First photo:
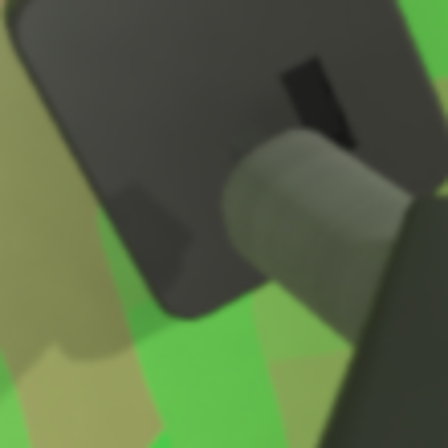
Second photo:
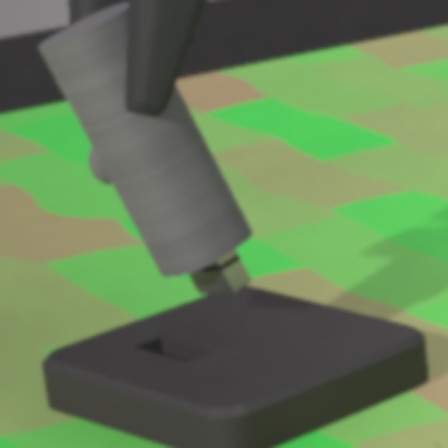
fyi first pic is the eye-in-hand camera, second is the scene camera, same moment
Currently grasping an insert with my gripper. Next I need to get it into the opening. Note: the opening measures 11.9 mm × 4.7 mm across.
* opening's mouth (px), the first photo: [319, 111]
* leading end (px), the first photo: [250, 172]
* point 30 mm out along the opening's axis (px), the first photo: [416, 213]
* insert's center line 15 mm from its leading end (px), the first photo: [335, 237]
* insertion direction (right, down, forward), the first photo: [-0.31, -0.37, 0.88]
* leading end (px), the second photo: [225, 288]
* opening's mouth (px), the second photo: [174, 349]
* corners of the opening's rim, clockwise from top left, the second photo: [133, 346], [160, 337], [214, 352], [187, 362]
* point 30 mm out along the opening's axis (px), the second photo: [146, 140]
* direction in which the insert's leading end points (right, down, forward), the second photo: [0.40, 0.86, 0.31]
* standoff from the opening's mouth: 6 mm
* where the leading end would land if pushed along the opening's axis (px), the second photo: [230, 329]
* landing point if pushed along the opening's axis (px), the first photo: [236, 153]

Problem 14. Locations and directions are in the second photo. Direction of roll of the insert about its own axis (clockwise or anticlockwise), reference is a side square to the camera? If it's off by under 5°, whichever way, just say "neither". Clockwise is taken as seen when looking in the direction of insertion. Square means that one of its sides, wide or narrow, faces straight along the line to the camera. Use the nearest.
anticlockwise

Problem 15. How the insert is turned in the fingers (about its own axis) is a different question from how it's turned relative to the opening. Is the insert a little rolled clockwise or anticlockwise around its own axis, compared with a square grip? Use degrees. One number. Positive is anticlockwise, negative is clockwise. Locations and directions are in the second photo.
4

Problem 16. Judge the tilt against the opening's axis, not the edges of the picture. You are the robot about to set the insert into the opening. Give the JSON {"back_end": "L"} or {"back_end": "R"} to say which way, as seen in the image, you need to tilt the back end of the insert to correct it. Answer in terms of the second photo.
{"back_end": "R"}

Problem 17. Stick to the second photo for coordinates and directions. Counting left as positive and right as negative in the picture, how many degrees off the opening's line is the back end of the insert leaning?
20°

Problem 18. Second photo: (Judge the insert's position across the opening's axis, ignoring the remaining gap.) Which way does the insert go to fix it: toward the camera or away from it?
Toward the camera, 6 mm.

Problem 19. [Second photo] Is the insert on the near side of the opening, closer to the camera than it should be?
No
